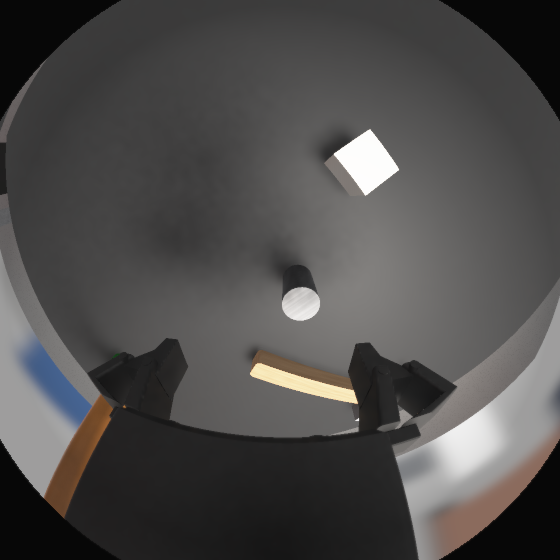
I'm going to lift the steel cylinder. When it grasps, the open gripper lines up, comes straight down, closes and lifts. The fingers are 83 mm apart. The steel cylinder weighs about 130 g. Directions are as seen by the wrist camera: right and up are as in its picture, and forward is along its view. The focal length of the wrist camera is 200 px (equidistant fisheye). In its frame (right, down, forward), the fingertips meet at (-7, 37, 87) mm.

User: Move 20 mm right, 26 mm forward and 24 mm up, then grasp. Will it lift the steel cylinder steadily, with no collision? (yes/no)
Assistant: no

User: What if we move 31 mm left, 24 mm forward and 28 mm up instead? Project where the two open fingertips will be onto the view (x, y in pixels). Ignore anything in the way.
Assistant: (156, 295) and (285, 297)

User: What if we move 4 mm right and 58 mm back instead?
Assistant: (112, 420) and (434, 432)

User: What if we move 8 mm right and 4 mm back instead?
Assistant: (194, 358) and (369, 359)
